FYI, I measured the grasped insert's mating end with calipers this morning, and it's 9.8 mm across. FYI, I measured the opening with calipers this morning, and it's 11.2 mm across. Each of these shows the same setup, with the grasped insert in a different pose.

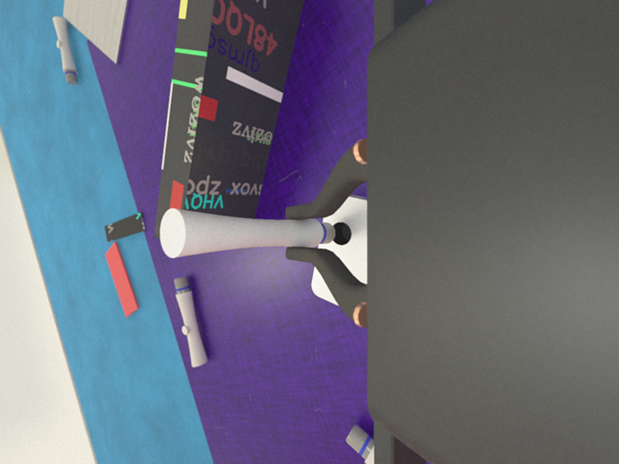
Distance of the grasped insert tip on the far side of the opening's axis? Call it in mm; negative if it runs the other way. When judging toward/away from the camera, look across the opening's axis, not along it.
3
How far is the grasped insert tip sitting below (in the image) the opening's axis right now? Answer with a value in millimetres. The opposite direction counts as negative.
-2
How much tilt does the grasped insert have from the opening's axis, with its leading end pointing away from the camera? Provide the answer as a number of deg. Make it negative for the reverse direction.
-1
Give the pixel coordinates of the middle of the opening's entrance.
(340, 233)
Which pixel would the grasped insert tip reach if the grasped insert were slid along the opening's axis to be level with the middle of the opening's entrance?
(334, 231)

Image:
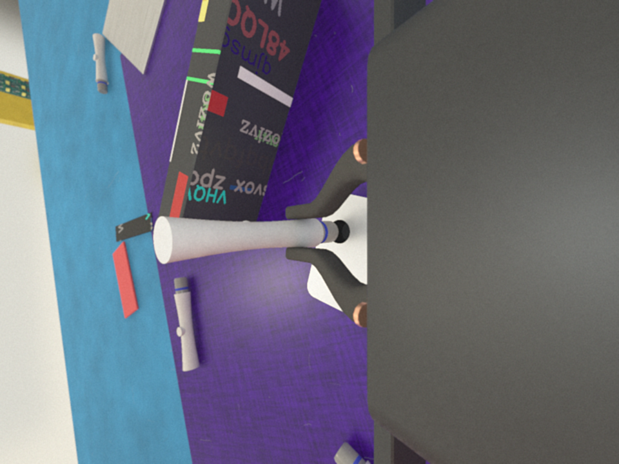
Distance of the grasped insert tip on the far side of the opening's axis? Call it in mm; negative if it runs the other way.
1
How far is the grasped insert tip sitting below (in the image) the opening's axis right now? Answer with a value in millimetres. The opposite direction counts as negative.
0
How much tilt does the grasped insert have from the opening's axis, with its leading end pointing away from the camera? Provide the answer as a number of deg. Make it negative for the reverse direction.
-5
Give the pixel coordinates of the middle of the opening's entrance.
(339, 231)
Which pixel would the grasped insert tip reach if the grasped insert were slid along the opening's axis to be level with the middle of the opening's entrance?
(336, 231)

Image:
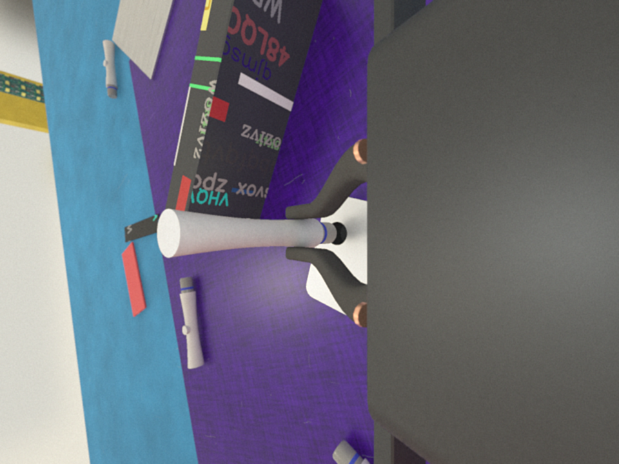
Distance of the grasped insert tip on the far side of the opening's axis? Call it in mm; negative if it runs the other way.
0
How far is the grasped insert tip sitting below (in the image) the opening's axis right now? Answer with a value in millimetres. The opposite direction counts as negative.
0
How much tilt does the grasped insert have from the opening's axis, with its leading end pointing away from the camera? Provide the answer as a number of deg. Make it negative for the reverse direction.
-1
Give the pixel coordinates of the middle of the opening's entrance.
(336, 233)
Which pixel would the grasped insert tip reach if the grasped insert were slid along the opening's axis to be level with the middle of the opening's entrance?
(336, 233)

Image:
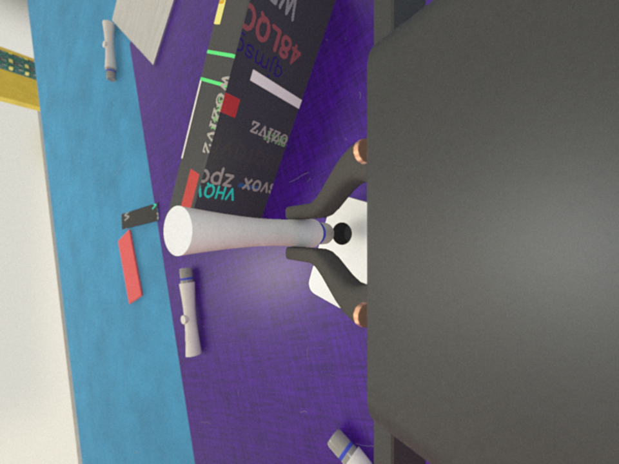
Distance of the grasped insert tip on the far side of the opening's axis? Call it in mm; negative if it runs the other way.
2
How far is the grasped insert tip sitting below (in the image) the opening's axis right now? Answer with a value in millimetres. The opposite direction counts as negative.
0
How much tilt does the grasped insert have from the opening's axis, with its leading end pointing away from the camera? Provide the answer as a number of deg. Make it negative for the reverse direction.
2
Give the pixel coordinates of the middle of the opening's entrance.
(341, 233)
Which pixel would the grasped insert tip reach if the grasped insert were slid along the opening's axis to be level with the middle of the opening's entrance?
(338, 233)

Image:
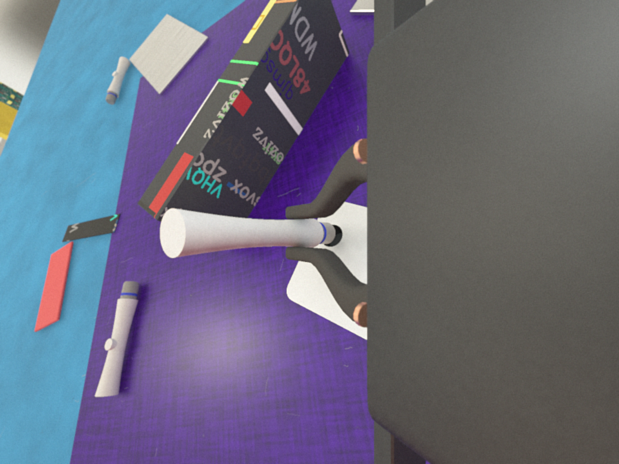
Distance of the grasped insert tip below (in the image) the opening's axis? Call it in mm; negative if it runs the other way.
0
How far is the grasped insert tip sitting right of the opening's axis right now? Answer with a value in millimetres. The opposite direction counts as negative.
0
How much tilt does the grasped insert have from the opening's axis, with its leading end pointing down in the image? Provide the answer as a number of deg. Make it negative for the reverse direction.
-17
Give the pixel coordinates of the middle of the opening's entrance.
(331, 235)
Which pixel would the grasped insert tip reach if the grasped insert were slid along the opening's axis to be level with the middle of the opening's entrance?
(331, 236)

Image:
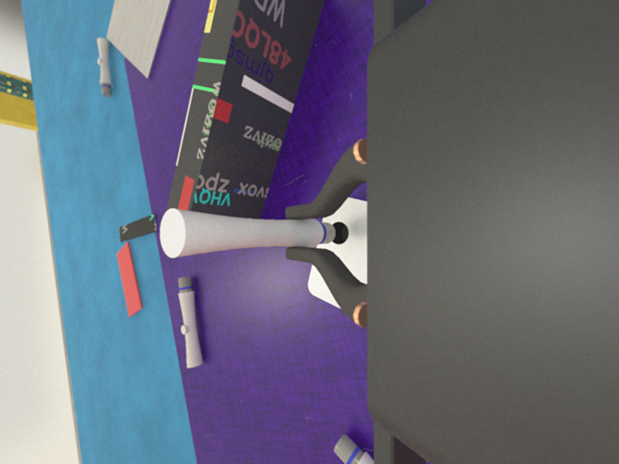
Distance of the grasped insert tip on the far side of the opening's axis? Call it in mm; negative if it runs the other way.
0
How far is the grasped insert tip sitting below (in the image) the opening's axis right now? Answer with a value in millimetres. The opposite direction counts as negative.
0
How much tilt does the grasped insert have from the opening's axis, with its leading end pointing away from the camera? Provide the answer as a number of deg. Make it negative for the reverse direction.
0
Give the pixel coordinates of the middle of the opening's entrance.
(338, 233)
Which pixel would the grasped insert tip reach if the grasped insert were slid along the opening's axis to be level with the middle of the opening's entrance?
(338, 233)
